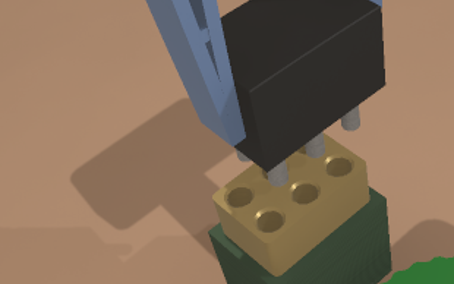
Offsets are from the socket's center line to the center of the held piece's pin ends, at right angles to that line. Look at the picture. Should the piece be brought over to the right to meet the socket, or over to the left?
left
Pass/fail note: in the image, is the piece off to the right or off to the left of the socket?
Off to the right
